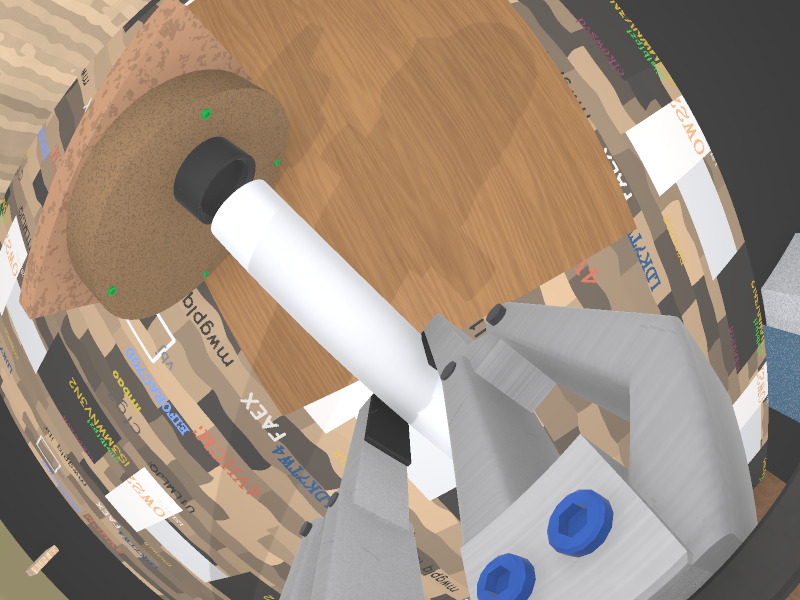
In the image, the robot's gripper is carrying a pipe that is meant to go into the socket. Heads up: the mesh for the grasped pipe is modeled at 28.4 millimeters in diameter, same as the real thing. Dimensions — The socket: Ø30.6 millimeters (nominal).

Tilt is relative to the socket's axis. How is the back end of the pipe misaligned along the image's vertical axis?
Tilted down
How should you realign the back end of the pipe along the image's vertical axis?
Tilt it up
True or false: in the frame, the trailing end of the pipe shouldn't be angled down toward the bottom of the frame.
True
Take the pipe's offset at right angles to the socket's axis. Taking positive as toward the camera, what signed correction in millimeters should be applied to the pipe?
-21.2 mm
